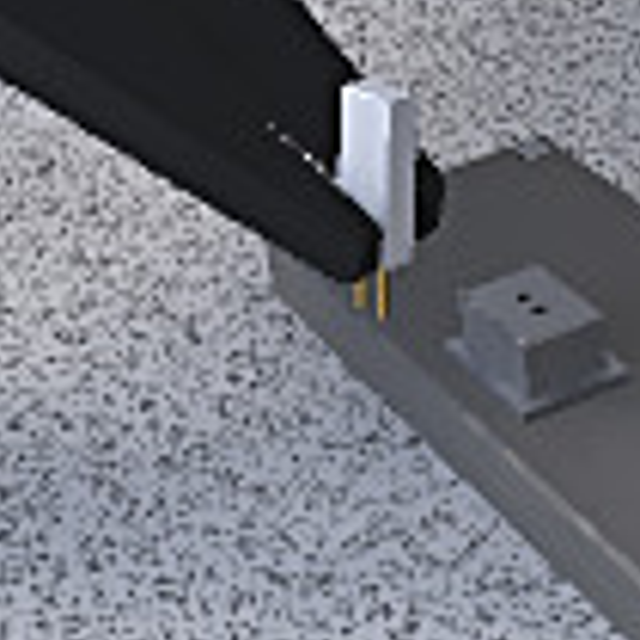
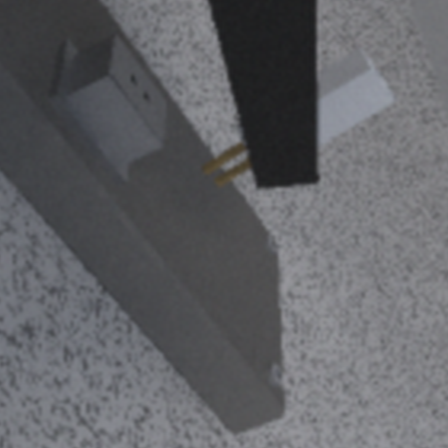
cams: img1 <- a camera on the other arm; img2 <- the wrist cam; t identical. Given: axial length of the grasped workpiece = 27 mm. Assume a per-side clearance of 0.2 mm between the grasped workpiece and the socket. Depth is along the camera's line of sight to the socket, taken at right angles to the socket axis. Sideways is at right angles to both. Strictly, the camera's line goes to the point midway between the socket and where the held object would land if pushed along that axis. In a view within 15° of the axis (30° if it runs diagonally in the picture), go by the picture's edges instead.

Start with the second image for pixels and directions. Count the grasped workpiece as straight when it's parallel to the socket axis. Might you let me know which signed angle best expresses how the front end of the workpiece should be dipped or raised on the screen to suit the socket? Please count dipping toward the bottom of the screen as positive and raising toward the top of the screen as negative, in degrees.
-8°

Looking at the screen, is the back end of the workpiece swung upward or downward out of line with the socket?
upward

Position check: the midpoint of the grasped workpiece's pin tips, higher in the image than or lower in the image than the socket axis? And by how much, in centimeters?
1.62 cm lower

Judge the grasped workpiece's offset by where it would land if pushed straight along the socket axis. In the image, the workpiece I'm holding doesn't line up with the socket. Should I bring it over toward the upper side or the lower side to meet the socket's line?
upper

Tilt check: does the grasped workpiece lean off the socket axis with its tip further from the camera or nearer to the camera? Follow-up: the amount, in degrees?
6° nearer

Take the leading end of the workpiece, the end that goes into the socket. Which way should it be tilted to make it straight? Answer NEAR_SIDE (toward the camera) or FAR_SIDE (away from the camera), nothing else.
FAR_SIDE

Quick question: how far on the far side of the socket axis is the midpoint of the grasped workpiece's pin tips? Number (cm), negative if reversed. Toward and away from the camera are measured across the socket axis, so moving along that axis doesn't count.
-1.84

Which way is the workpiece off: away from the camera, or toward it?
toward

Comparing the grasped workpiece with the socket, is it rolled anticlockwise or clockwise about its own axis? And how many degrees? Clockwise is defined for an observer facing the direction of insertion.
Can't tell exactly from this view: somewhere between 12° clockwise and 27° anticlockwise. I'd look again from closer, or from another side.
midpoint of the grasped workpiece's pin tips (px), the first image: (373, 311)
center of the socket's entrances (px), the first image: (531, 302)
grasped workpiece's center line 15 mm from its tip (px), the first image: (376, 191)
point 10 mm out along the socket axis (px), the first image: (526, 233)
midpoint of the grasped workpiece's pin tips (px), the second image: (210, 177)
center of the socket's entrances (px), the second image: (140, 89)
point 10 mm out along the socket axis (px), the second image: (197, 62)
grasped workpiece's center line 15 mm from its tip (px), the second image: (302, 120)
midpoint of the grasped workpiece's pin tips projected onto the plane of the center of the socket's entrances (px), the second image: (147, 205)
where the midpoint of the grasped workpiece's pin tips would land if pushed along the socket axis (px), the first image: (380, 384)
